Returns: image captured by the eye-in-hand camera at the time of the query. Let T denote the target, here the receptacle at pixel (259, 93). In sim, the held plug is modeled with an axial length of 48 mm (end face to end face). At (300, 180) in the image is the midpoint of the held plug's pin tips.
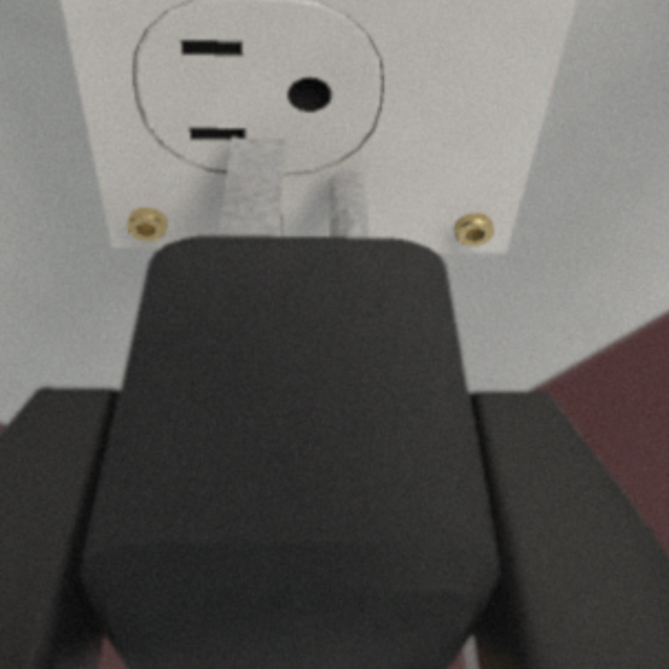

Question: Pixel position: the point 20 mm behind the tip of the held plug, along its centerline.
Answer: (297, 315)
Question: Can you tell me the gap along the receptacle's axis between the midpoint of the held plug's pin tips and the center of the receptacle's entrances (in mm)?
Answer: 1.5 mm
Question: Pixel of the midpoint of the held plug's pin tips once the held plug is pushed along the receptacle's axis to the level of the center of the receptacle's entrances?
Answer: (300, 171)
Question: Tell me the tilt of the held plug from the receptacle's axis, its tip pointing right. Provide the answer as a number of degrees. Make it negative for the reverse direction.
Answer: 0
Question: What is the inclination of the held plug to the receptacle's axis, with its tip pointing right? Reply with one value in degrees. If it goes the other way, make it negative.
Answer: 0
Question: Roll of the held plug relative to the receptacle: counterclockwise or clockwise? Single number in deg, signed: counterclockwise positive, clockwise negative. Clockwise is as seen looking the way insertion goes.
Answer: 0
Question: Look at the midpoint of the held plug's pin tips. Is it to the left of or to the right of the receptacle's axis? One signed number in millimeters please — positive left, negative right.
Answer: -5.5
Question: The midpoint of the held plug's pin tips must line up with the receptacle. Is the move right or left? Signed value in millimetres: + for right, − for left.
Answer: -5.5
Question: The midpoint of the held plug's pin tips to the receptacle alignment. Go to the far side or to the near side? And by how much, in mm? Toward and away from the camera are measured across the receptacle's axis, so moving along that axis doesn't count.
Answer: Near side, 12.2 mm
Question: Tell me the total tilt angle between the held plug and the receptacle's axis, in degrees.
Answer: 0°
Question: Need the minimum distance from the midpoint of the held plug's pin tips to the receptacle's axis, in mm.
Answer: 13.4 mm
